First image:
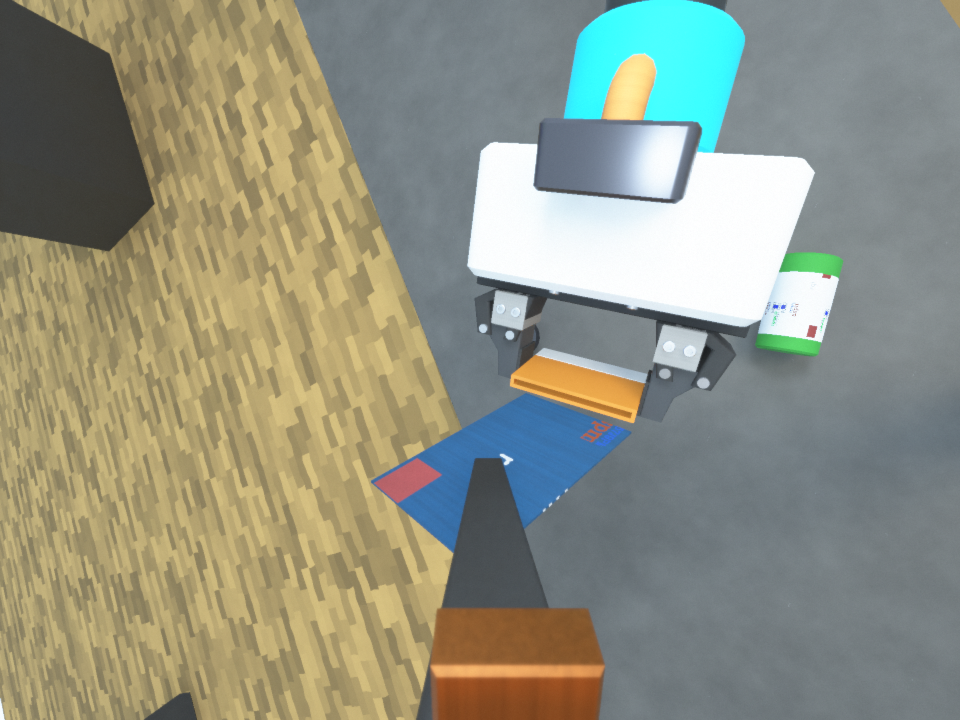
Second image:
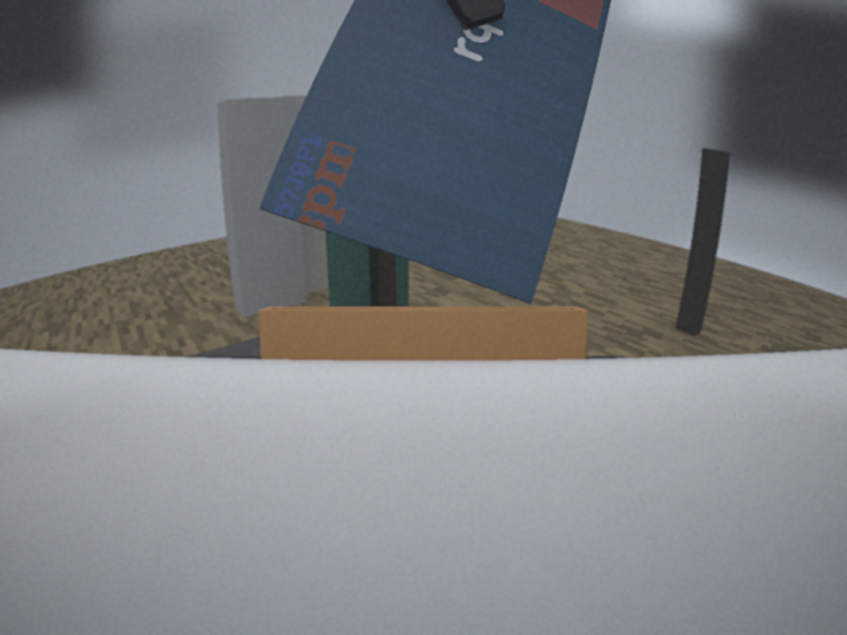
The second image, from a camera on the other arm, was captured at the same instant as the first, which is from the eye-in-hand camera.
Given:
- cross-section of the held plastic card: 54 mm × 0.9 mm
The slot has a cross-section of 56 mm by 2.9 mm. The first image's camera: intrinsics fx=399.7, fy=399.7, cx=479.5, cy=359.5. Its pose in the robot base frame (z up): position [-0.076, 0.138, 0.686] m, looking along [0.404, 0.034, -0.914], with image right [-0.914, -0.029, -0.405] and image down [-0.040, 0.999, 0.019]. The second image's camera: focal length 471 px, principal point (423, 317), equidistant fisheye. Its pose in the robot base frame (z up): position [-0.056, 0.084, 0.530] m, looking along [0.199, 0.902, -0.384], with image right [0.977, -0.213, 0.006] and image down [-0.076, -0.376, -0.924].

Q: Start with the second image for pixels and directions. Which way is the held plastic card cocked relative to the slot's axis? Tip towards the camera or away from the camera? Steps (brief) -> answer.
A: If it were straight, the held plastic card would be seen about 91° from end-on
It's seen about 98° from end-on
Its back end leans 98 - 91 = 7° away from the camera, so its tip points towards the camera
Answer: Towards
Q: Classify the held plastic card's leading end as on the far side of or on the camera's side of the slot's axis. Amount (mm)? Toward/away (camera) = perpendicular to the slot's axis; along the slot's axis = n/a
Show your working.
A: The second image: tip at (397, 256), slot at (423, 308)
The first image: tip at (573, 410), slot at (569, 397)
Let g be the gap along the axis, d the offset away from the second image's camera, and s the offset to the right in the second image
s ≈ -4.6 mm
In the second image it looks 9.5 mm out along the axis: 1.0 g + 0.1 d = 9.5
In the first image it looks 3.9 mm out along the axis: 0.44 g + 0.83 d + 0.34 s = 3.9
Solving: g = 9.3 mm, d = 1.6 mm
Answer: Far side, 1.6 mm
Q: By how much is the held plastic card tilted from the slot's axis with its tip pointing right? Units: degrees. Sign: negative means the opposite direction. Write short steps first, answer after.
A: Tip at (397, 256)
50 mm back along its center line: (477, 37)
If it were straight, that would be at (399, 8)
The difference has a component of 79.5 px right
At about 4.93 px/mm, that's 79.5 / 4.93 = 16.1 mm
Its back end leans asin(16.1 / 50) = 19° that way, so its tip points left
Answer: -19
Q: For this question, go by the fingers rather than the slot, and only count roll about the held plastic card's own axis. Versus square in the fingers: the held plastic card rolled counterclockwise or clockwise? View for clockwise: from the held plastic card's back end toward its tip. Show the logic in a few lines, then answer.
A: Across its tip, its midline runs from (266, 211) to (524, 301)
Square in the fingers, that would run from (265, 210) to (522, 301)
So it's rolled about 2° clockwise
Answer: Clockwise
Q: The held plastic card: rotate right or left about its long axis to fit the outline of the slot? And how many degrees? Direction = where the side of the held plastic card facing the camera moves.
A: Left, 8 deg
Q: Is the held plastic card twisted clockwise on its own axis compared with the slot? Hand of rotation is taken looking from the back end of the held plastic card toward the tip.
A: No
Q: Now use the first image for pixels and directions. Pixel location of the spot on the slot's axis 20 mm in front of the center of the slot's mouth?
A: (557, 414)
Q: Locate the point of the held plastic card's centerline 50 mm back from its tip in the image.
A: (495, 464)
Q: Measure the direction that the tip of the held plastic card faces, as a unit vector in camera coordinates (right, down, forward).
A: [0.72, -0.31, 0.63]
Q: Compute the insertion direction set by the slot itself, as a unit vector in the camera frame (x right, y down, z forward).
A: [0.44, -0.28, 0.85]
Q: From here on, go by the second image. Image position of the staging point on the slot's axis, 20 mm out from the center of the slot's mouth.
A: (423, 197)
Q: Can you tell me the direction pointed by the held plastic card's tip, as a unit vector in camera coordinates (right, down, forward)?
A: [-0.32, 0.95, -0.03]
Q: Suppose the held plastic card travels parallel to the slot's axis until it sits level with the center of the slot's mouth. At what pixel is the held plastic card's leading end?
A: (397, 307)
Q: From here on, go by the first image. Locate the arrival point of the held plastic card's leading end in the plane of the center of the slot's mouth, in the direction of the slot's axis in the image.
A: (578, 403)
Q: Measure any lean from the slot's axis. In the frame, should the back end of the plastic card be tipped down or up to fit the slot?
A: up
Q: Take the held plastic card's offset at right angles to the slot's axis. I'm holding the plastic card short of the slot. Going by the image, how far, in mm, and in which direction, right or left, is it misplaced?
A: 4.5 mm, right
